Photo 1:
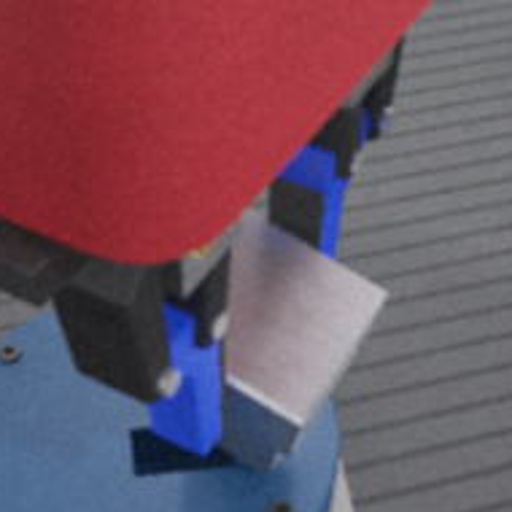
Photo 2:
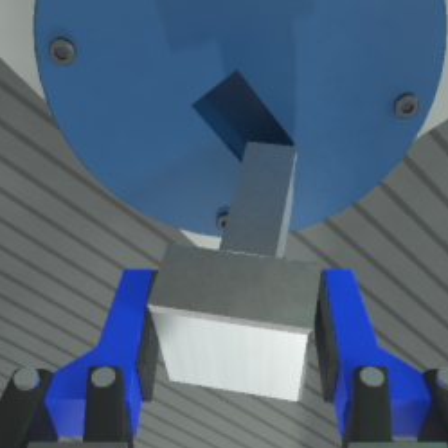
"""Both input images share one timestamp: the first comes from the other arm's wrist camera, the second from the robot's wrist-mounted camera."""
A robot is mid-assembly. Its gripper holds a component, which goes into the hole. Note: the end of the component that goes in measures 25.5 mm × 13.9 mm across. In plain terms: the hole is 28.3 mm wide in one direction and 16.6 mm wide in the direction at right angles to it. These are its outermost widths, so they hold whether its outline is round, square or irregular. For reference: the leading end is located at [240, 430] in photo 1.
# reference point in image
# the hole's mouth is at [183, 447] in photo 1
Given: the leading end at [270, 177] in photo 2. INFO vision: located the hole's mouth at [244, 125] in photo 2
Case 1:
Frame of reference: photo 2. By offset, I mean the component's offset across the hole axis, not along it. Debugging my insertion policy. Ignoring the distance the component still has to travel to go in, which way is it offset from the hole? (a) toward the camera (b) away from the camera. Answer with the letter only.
b
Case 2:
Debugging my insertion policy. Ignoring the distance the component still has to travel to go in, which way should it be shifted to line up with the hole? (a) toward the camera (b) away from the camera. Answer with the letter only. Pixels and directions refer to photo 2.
a
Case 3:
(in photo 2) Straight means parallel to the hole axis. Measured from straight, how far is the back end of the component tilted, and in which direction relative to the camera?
13°, away from the camera
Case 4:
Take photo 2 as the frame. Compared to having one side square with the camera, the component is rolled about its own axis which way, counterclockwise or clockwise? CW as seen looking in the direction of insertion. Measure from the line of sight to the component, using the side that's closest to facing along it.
counterclockwise
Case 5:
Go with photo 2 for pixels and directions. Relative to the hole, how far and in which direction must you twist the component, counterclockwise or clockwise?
Twist it 38° counterclockwise.
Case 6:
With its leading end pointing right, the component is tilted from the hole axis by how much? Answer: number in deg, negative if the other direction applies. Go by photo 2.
+12
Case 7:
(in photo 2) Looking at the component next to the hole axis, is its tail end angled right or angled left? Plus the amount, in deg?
left, 12°
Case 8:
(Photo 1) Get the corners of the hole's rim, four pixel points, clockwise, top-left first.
[129, 428], [231, 418], [239, 466], [133, 477]
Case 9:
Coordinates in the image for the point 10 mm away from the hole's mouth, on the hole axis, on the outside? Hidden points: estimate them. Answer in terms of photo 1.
[181, 423]
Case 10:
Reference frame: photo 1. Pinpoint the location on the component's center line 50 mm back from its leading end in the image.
[263, 337]
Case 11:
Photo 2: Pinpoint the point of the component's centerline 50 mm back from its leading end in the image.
[239, 319]
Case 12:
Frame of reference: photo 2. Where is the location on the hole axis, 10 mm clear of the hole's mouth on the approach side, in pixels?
[244, 141]
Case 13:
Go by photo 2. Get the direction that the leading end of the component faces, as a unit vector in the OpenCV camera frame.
[0.19, -0.81, 0.55]
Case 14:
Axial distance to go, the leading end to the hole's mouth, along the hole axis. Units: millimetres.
7.2 mm
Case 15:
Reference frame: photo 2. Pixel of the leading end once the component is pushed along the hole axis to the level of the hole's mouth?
[269, 165]
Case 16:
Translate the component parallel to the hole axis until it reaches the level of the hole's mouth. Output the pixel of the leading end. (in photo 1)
[240, 447]
